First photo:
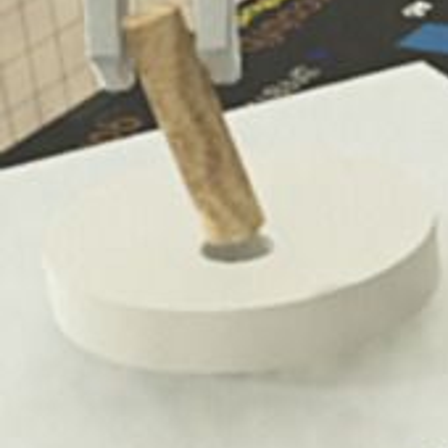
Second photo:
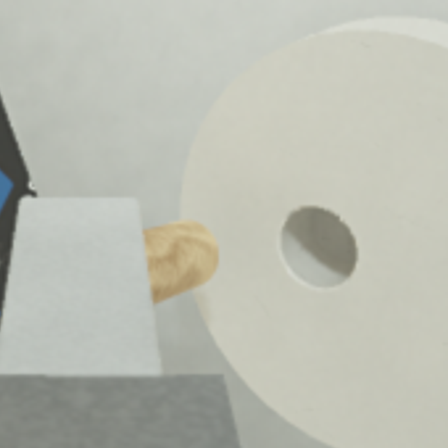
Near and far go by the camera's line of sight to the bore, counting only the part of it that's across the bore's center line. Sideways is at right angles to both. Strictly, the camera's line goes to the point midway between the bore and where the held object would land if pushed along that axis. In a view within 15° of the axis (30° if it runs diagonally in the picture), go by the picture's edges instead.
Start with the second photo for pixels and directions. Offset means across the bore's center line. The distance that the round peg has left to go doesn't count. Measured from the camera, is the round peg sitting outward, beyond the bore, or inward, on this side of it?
Outward

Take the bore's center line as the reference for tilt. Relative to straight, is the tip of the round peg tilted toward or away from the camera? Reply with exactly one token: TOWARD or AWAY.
AWAY

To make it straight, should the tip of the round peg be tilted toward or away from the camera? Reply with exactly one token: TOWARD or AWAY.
TOWARD

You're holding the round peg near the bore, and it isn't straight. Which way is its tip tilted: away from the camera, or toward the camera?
away

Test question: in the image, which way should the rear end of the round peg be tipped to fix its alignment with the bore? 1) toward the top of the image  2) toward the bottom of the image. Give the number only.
2

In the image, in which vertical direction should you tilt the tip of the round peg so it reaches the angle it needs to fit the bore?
Up

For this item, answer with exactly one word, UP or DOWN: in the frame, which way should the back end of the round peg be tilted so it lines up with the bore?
DOWN

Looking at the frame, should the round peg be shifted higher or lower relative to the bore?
Lower
